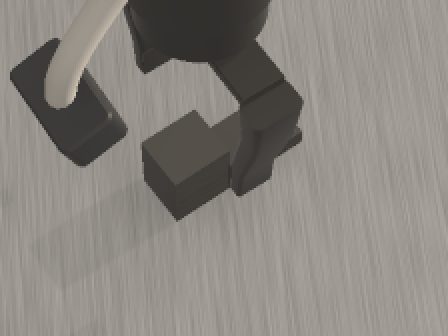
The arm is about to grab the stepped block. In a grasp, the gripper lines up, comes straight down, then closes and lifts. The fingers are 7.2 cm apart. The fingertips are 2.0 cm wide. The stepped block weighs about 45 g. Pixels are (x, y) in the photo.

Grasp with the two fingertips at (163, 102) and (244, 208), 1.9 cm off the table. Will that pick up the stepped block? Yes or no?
Yes
